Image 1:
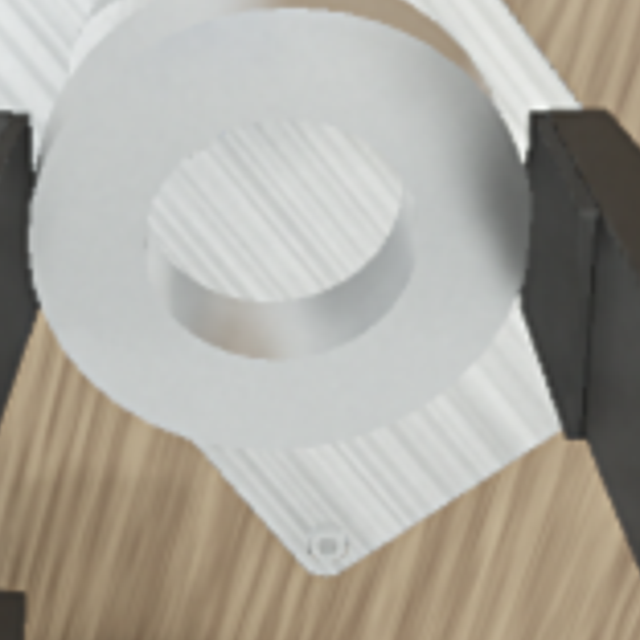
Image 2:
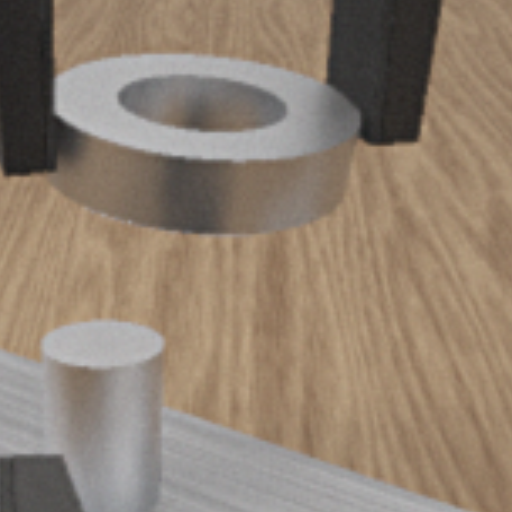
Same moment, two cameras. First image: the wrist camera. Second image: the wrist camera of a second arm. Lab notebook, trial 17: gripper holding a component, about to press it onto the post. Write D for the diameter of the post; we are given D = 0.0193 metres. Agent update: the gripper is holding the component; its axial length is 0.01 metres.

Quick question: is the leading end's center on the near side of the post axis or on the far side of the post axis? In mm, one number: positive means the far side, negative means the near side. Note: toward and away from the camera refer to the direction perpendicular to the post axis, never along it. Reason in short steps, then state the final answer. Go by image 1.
Image 1: leading end at (273, 190), post at (157, 78)
Image 2: leading end at (191, 173), post at (102, 343)
Let g be the gap along the axis, d the offset away from image 1's camera, and s the offset to the right in image 1
s ≈ 13.0 mm
In image 1 it looks 7.4 mm out along the axis: 0.28 g + 0.95 d - 0.13 s = 7.4
In image 2 it looks 24.3 mm out along the axis: 0.93 g - 0.38 d + 0.02 s = 24.3
Solving: g = 26.6 mm, d = 1.7 mm
Final answer: +1.7

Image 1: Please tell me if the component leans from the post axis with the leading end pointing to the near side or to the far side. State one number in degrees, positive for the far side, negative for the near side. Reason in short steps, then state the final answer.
Leading end at (273, 190)
10 mm back along its center line: (281, 241)
If it were straight, that would be at (273, 229)
The difference has a component of 11.8 px to the far side
At about 10.58 px/mm, that's 11.8 / 10.58 = 1.1 mm
Its back end leans asin(1.1 / 10) = 6° that way, so its leading end points to the near side
Final answer: -6

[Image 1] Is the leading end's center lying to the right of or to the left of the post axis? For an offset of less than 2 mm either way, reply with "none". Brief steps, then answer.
Leading end at (273, 190), post at (157, 78)
Gap along the axis ≈ 26.6 mm
Pushed straight on, it lands at (274, 108)
Its miss has a component of 119.7 px right
Scale that way ≈ 9.21 px/mm
Offset = 119.7 / 9.21 = 13.0 mm
Final answer: Right

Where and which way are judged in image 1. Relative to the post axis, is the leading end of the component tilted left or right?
Left
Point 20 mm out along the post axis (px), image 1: (142, 134)
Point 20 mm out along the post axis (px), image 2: (102, 218)
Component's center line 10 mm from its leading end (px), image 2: (201, 105)
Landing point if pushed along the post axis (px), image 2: (186, 343)
